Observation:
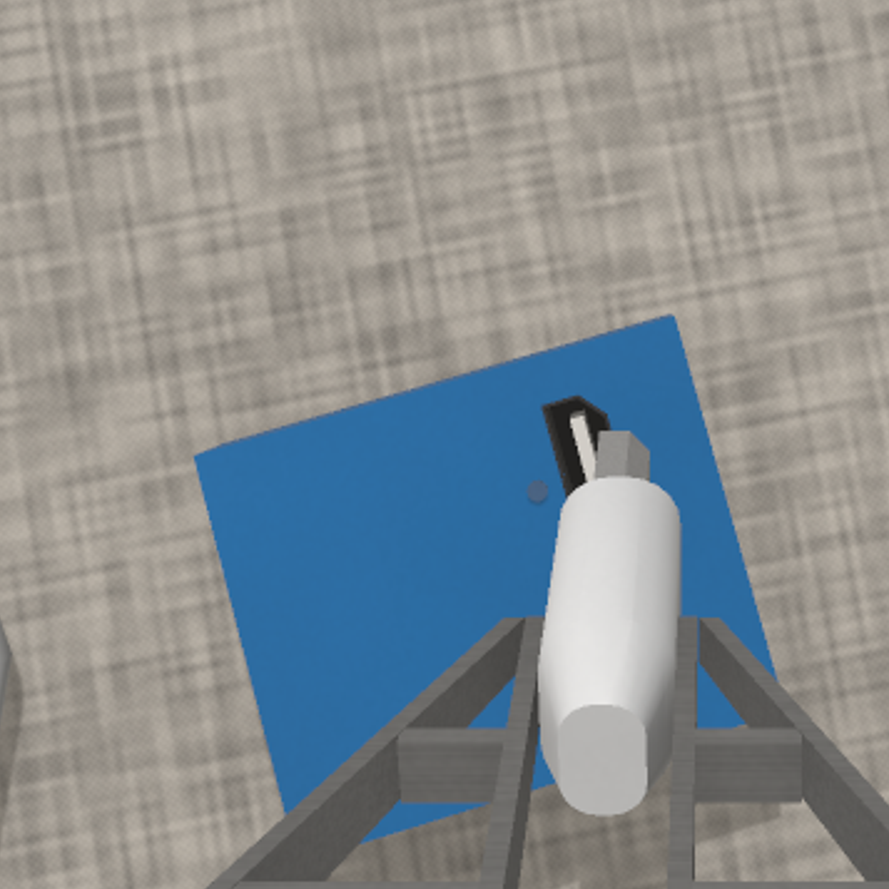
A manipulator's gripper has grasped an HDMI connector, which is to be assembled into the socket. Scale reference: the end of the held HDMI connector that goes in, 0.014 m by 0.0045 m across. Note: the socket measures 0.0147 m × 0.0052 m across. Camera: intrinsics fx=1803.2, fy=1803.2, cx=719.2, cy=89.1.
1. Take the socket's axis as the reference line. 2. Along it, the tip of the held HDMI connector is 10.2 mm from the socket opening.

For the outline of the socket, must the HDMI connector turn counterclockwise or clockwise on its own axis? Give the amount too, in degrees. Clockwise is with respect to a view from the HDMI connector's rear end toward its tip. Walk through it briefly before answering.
Across its tip, its midline runs from (601, 496) to (650, 496)
Matched to the socket, that would run from (602, 502) to (649, 490)
So it's rolled about 15° clockwise
Final answer: Counterclockwise, 15 degrees
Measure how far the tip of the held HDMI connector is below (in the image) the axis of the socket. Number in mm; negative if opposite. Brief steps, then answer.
Tip at (626, 496), socket at (591, 474)
Gap along the axis ≈ 10.2 mm
Pushed straight in, it lands at (625, 484)
Its miss has a component of 10.1 px toward the bottom of the picture
Scale that way ≈ 10.49 px/mm
Offset = 10.1 / 10.49 = 1.0 mm
Final answer: +1.0
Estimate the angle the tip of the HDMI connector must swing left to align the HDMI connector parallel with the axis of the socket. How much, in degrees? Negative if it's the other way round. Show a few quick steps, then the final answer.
Tip at (626, 496)
30 mm back along its center line: (606, 713)
If it were straight, that would be at (629, 543)
The difference has a component of 21.8 px left
At about 13.3 px/mm, that's 21.8 / 13.3 = 1.6 mm
Its rear end leans asin(1.6 / 30) = 3° that way, so its tip points right
Final answer: +3
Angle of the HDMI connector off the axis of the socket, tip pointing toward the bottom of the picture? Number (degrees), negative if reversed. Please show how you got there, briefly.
Tip at (626, 496)
30 mm back along its center line: (606, 713)
If it were straight, that would be at (629, 543)
The difference has a component of 177.9 px toward the bottom of the picture
At about 13.63 px/mm, that's 177.9 / 13.63 = 13.1 mm
Its rear end leans asin(13.1 / 30) = 26° that way, so its tip points toward the top of the picture
Final answer: -26
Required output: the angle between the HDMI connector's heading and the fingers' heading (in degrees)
0 degrees
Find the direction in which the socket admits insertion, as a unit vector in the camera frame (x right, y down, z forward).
[-0.06, 0.11, 0.99]
